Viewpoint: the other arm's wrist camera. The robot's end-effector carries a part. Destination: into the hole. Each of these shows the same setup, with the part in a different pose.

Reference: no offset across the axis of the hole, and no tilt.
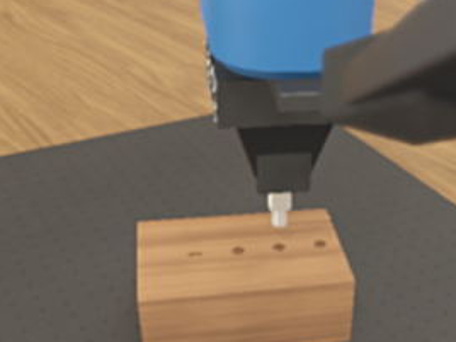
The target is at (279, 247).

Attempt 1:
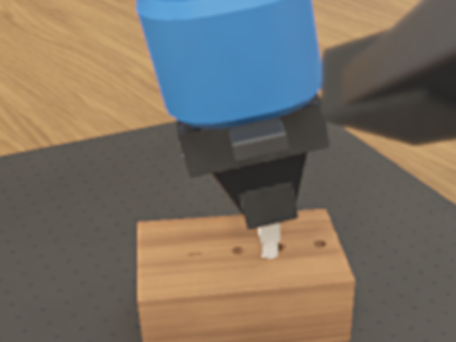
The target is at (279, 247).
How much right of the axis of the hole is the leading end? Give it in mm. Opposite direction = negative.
-3.7
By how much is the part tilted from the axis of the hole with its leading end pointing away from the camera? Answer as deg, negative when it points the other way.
-5

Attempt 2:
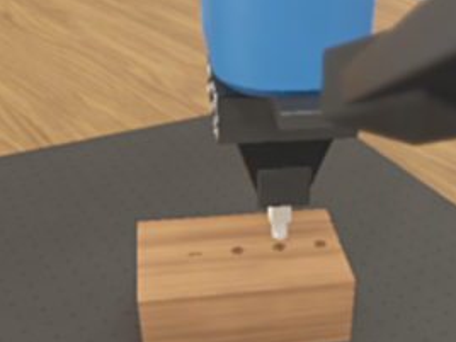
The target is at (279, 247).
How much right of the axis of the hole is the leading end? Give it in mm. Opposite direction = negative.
0.1
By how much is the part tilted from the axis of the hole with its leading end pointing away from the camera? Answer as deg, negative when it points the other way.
0

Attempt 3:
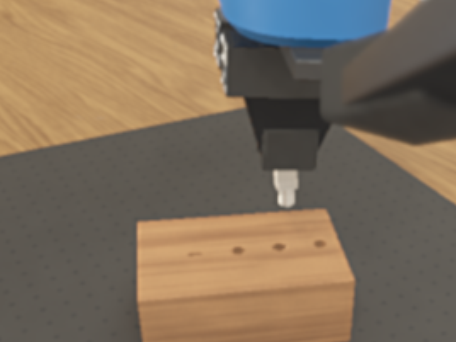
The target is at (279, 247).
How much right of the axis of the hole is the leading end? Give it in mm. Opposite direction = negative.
2.8
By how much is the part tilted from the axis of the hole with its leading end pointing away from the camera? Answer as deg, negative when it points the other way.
2

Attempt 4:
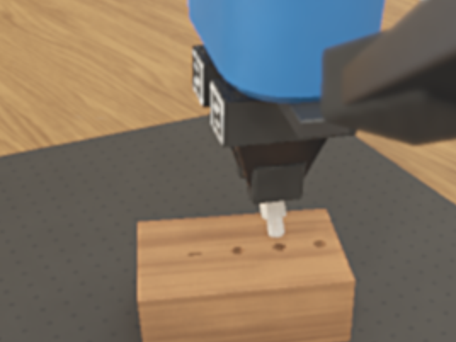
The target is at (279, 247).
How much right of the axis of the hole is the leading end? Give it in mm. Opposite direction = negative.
-1.1
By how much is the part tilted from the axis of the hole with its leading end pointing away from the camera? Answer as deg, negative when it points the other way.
-10
